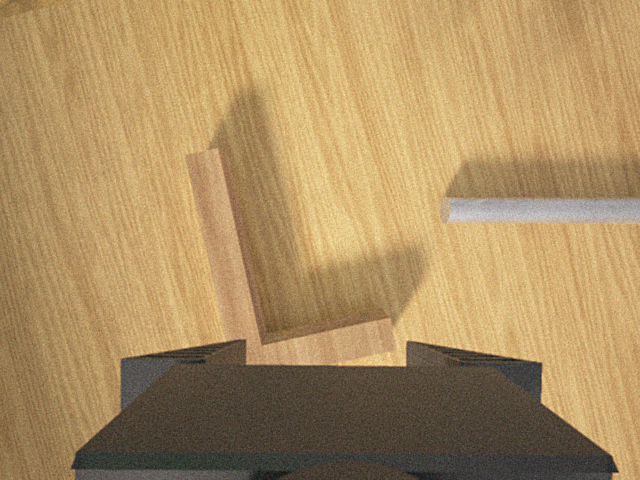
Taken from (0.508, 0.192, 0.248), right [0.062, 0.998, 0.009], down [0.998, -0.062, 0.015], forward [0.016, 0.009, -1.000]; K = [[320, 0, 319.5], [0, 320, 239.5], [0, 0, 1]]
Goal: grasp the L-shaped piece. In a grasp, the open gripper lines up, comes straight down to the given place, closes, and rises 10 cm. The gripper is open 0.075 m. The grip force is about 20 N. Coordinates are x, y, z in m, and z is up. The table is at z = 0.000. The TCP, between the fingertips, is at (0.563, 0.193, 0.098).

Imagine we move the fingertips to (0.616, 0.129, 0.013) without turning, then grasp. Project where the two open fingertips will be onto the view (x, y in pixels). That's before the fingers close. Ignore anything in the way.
(189, 385) and (291, 386)

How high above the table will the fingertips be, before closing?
0.013 m

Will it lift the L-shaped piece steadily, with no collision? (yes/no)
no
